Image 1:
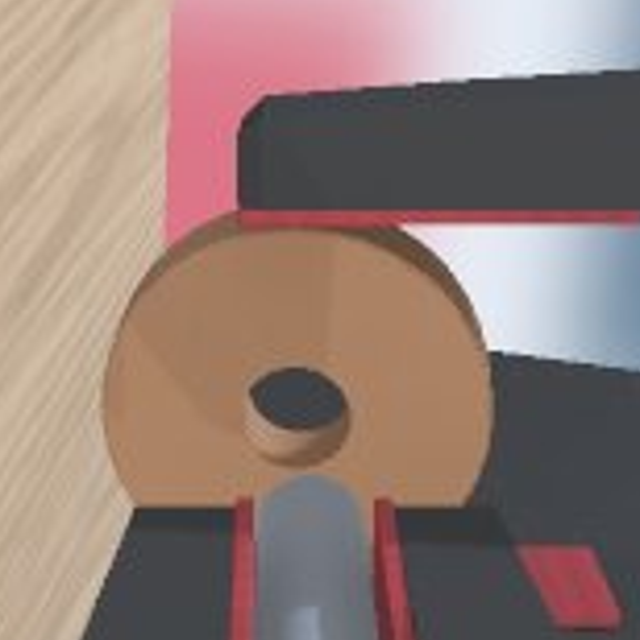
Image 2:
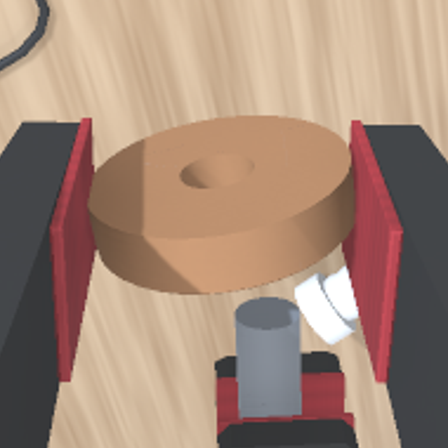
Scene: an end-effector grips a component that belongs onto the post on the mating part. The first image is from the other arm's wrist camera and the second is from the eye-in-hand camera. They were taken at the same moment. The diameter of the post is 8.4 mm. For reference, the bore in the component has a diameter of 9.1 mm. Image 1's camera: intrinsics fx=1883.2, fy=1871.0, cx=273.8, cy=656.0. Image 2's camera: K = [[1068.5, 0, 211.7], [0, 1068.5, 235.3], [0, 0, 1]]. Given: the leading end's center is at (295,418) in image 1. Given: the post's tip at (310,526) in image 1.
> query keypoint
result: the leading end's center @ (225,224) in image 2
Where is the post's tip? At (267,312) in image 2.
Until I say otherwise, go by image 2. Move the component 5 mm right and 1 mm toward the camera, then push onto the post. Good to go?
No. Tilt the component's back end 6° right and 4° away from the camera, pivoting on its leading end. Then make that move, and guide it straight on.
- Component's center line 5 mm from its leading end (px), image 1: (298,394)
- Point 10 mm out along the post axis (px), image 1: (308,482)
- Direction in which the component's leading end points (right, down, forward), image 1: [-0.06, 0.52, -0.85]
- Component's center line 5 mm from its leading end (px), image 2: (219,188)
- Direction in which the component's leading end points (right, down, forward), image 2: [0.15, 0.86, 0.48]
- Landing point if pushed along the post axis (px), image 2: (229,310)
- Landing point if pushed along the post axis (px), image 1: (297,468)
